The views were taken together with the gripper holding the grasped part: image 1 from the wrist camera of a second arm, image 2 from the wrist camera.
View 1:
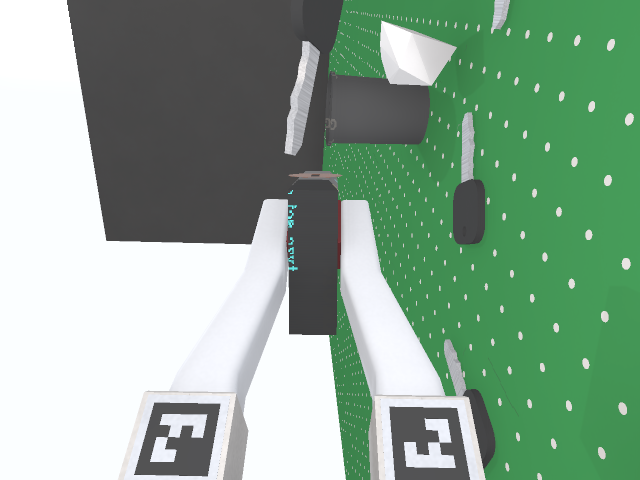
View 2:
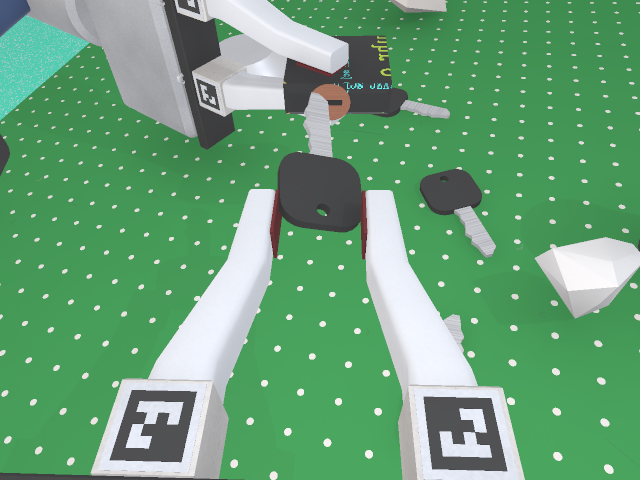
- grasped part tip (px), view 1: (289, 154)
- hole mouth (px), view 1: (315, 175)
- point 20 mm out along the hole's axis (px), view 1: (315, 98)
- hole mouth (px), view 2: (329, 102)
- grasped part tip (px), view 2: (314, 95)
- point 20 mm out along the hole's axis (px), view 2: (328, 137)
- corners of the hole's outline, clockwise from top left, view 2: (316, 99), (342, 99), (342, 105), (317, 105)
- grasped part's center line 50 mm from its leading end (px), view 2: (322, 222)
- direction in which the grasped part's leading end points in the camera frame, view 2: [-0.05, -0.85, 0.52]
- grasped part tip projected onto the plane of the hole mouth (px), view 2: (315, 86)
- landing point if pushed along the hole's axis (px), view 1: (290, 176)
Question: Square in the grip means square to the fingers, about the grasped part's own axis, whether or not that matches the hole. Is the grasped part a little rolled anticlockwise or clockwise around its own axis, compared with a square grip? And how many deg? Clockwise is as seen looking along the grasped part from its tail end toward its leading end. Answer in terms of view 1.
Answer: clockwise, 19.0°
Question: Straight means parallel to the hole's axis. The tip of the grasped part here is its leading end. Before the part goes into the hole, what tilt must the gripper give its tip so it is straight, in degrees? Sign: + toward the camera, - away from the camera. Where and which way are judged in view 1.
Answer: -3.9°
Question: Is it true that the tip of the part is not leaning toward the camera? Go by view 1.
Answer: No
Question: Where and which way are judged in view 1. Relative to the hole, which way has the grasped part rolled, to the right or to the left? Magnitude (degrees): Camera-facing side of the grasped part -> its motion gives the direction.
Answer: left, 18.5°
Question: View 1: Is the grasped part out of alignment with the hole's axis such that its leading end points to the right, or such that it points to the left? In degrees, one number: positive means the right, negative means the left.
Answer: -11.5
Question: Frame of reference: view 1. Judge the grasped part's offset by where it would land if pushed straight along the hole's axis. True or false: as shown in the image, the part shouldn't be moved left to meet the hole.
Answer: True
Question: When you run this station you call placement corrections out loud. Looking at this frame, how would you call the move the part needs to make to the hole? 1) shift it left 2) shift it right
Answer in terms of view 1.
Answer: 2
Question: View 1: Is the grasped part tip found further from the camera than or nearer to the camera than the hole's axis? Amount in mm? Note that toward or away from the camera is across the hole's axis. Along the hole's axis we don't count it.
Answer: nearer, 4 mm
